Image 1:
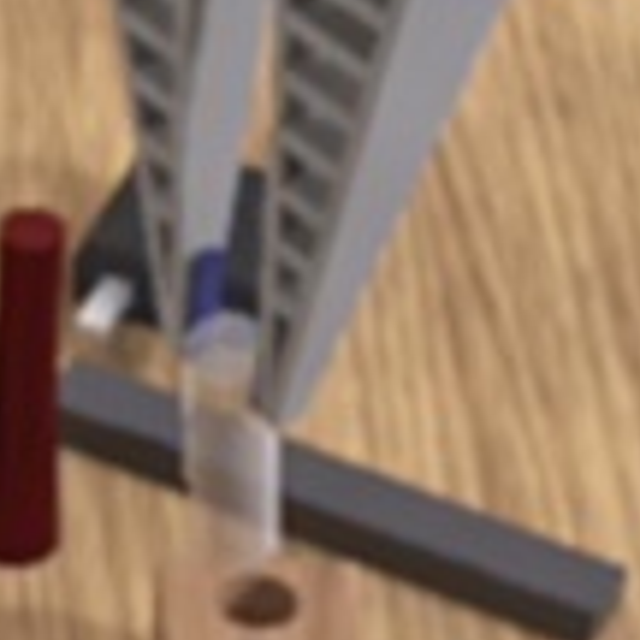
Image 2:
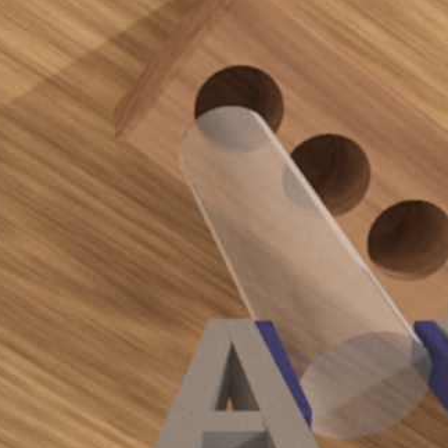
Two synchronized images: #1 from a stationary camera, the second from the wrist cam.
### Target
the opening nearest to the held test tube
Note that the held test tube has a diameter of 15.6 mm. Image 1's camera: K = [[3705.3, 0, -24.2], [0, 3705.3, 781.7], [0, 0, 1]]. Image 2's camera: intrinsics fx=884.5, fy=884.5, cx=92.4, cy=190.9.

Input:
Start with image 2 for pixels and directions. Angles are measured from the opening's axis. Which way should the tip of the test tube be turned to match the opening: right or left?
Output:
Right

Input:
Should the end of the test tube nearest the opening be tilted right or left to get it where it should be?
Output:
right

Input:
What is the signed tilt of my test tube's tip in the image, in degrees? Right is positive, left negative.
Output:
-9°

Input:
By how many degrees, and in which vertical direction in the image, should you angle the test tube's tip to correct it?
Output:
15° down

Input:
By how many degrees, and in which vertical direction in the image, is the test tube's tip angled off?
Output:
15° up

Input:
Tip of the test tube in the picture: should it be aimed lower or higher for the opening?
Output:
lower

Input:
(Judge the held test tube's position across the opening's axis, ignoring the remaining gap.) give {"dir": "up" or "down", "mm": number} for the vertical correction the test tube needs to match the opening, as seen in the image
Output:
{"dir": "up", "mm": 3.9}

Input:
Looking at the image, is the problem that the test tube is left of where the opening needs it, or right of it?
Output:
It's left of it.

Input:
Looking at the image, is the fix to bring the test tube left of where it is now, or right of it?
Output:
The fix is to bring it right.
